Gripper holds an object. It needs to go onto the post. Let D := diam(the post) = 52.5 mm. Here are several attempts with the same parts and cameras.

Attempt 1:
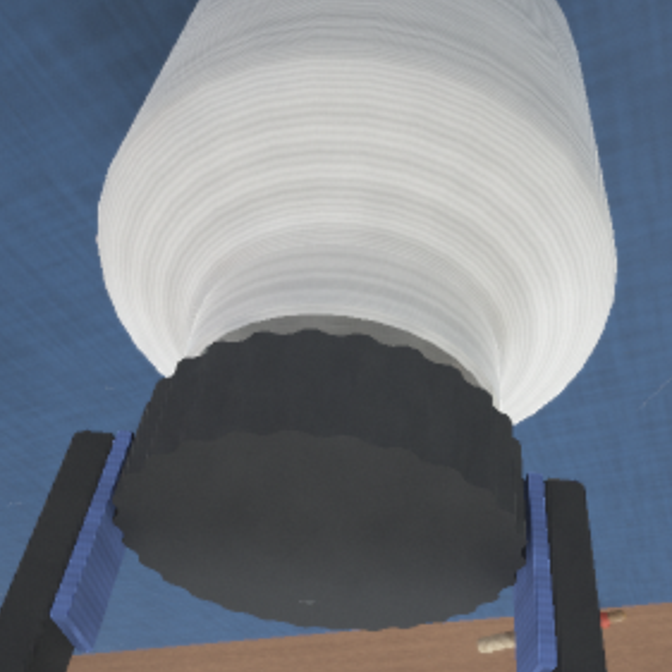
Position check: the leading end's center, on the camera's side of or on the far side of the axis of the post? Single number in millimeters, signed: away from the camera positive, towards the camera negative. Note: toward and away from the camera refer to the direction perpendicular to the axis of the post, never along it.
0
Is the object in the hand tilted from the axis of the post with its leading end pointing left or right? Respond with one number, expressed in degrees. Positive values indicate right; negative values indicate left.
0
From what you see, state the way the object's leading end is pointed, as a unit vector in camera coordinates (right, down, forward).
[0.08, -0.80, 0.60]

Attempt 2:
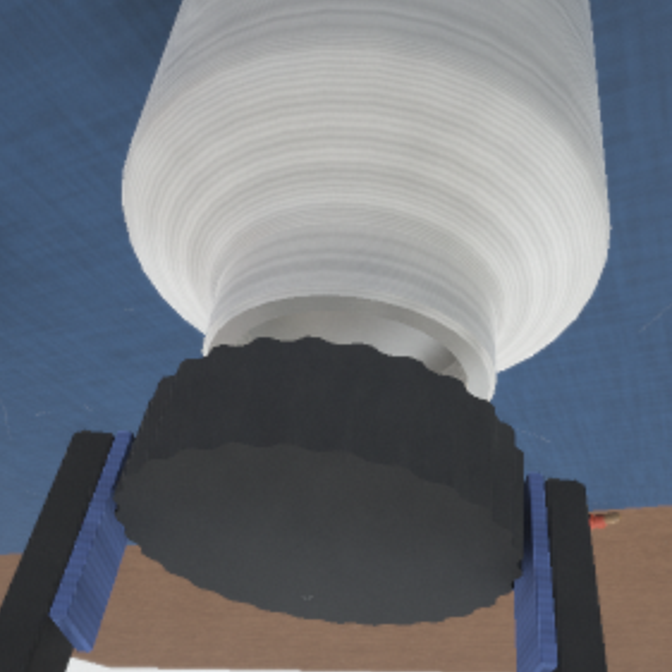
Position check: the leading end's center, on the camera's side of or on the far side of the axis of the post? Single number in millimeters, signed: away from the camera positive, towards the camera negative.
-9
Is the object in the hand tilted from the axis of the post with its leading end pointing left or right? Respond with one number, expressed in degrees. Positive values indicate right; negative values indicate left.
3
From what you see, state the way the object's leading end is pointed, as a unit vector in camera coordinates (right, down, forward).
[0.12, -0.82, 0.55]

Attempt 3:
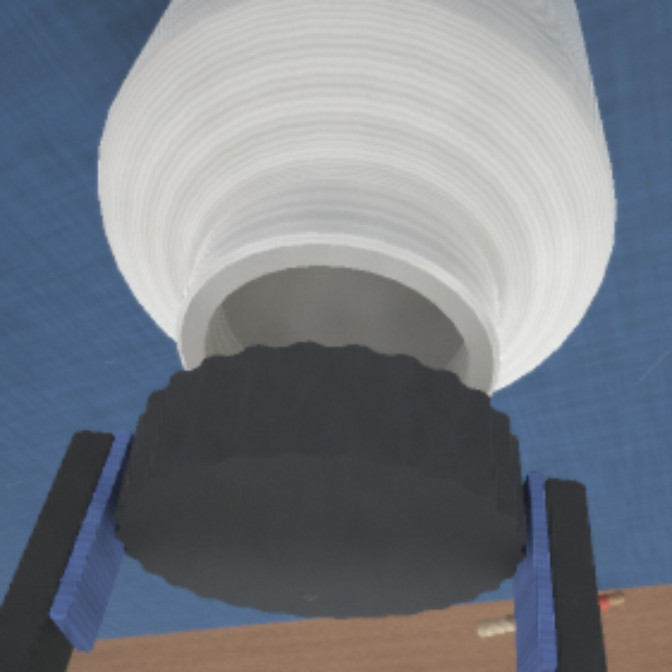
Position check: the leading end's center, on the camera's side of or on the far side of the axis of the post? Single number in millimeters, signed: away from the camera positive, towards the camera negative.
5
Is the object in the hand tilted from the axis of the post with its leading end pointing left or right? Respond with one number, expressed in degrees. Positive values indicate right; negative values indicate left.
-3
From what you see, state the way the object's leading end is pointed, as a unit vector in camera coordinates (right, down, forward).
[0.03, -0.84, 0.54]

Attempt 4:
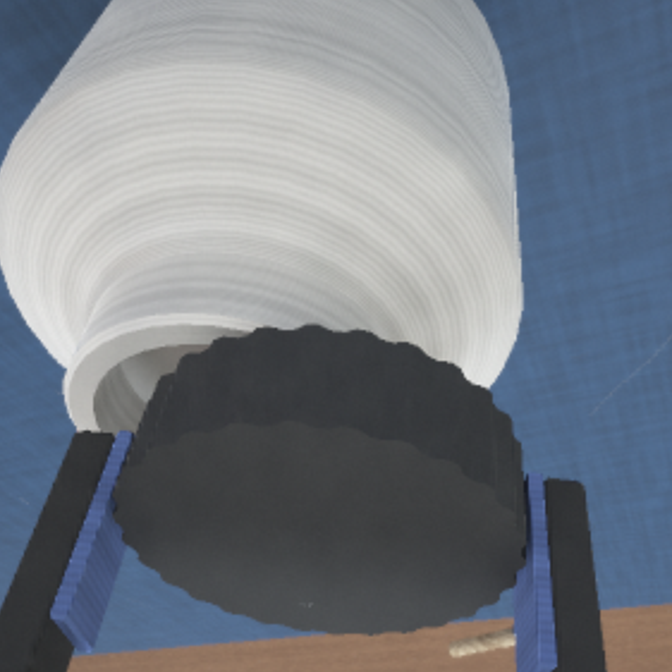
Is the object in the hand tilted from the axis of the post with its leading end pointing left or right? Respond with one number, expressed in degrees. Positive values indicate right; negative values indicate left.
1
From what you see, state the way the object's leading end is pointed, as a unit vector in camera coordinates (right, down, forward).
[0.09, -0.78, 0.62]

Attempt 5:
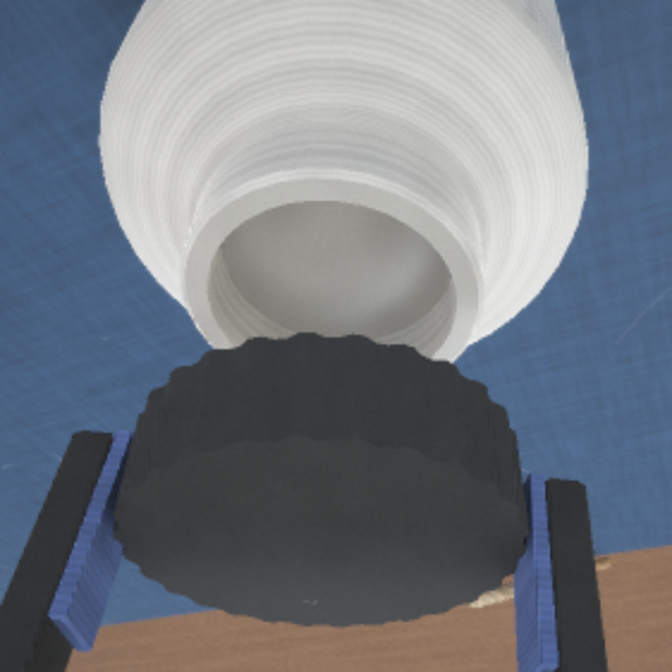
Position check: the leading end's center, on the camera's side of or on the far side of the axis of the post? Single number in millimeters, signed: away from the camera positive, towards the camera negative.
6
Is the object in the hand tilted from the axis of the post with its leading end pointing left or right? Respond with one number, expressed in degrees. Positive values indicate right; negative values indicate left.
-2
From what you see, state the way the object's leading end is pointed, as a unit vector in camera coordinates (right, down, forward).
[0.01, -0.81, 0.59]

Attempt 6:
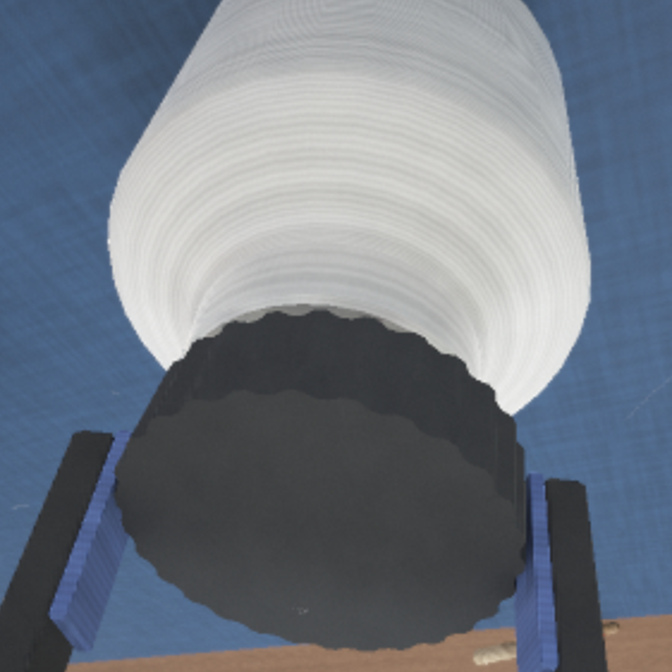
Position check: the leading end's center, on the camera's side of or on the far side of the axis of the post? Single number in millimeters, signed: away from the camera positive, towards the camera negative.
-5
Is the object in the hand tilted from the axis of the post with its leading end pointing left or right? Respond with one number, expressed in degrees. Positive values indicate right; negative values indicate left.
4
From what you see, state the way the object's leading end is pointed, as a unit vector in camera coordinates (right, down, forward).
[0.14, -0.69, 0.71]

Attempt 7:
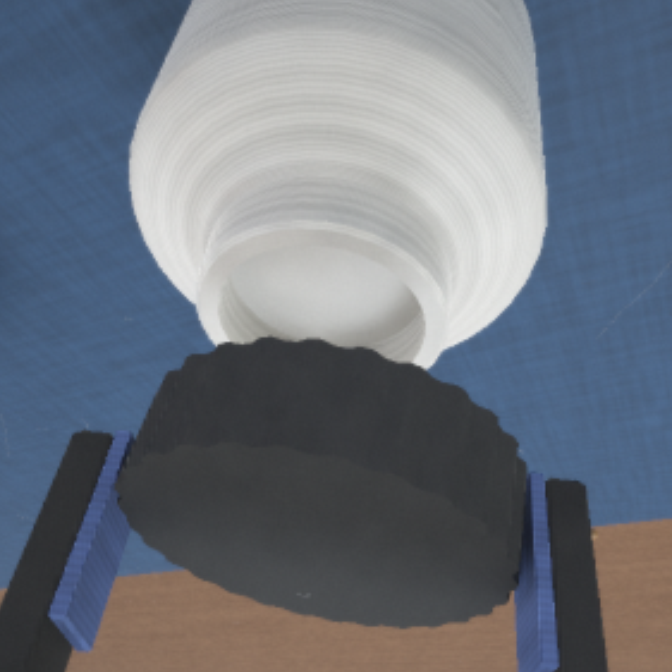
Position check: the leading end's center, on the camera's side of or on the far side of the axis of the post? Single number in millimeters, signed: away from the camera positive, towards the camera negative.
-16
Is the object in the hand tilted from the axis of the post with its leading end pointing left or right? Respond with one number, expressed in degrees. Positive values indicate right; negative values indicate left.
6
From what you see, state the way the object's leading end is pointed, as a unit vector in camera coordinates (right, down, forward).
[0.19, -0.82, 0.54]

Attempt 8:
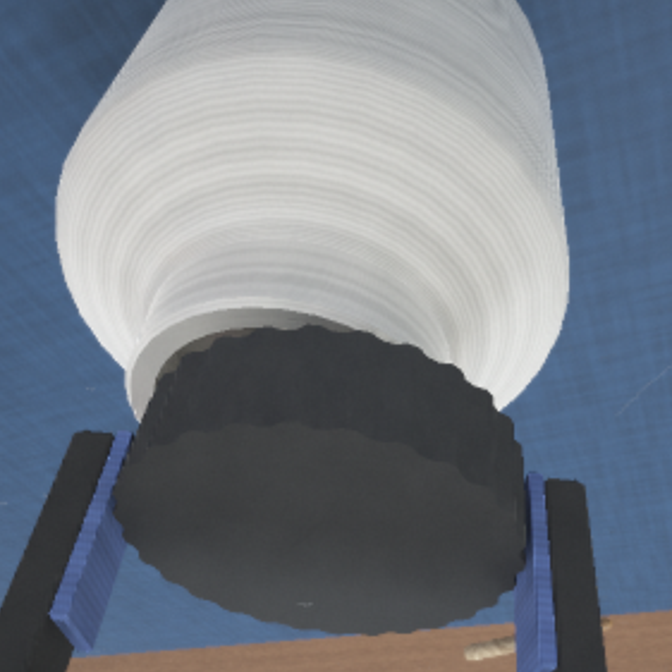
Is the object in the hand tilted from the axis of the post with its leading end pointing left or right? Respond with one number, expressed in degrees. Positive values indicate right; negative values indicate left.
1
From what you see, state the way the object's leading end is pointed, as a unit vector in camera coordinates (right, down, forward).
[0.10, -0.78, 0.62]
